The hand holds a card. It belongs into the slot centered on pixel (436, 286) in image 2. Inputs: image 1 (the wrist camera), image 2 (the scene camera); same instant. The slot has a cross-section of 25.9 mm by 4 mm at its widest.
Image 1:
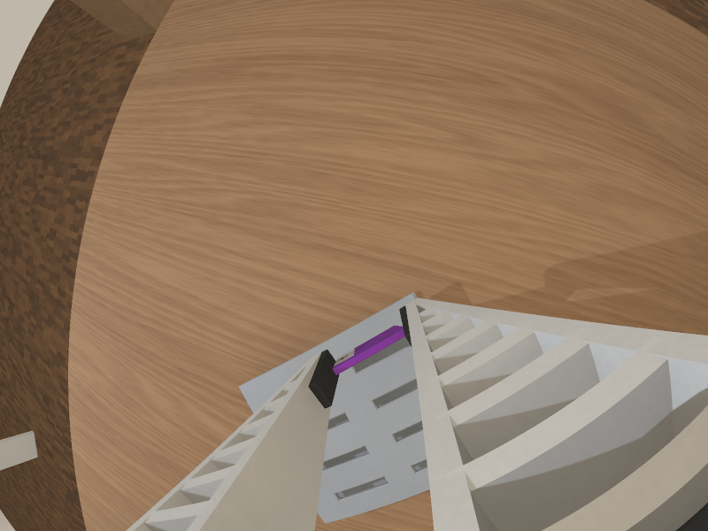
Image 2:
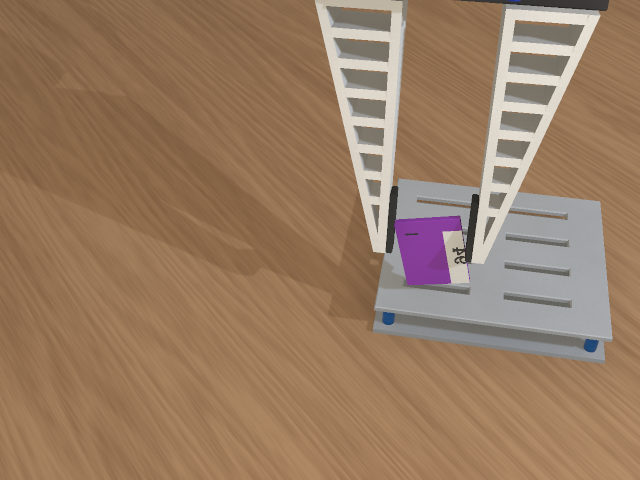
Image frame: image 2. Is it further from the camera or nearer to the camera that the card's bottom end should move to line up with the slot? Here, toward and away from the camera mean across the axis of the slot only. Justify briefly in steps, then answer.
Image 2: leading end at (438, 282), slot at (436, 286)
Image 1: leading end at (367, 343), slot at (381, 354)
Let g be the gap along the axis, d the offset away from image 2's camera, and s the offset to the right in image 2
s ≈ 0.7 mm
In image 2 it looks 1.5 mm out along the axis: 0.71 g + 0.71 d = 1.5
In image 1 it looks -6.6 mm across the axis (right is positive): 0.87 d - 0.5 s = -6.6
Solving: g = 9.3 mm, d = -7.2 mm
=> further
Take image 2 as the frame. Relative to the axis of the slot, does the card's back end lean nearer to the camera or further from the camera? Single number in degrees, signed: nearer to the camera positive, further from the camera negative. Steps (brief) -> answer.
Leading end at (438, 282)
30 mm back along its center line: (427, 223)
If it were straight, that would be at (446, 224)
The difference has a component of 0.2 px further from the camera
At about 1.81 px/mm, that's 0.2 / 1.81 = 0.1 mm
Its back end leans asin(0.1 / 30) = 0° that way
=> 0
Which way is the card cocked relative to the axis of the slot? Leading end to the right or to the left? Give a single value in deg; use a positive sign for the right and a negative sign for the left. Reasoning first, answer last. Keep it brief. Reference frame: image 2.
Leading end at (438, 282)
30 mm back along its center line: (427, 223)
If it were straight, that would be at (446, 224)
The difference has a component of 18.8 px to the left
At about 2.78 px/mm, that's 18.8 / 2.78 = 6.8 mm
Its back end leans asin(6.8 / 30) = 13° that way, so its leading end points to the right
=> 13
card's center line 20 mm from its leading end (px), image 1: (369, 348)
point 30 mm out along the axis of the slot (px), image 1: (369, 373)
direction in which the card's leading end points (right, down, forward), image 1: [0.01, 0.16, 0.99]
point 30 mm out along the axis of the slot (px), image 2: (443, 230)
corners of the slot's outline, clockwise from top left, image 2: (404, 278), (469, 286), (468, 293), (403, 285)
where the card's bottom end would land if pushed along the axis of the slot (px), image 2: (436, 299)
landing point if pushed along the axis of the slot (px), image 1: (371, 339)
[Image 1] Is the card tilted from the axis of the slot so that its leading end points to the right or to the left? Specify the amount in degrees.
11° left
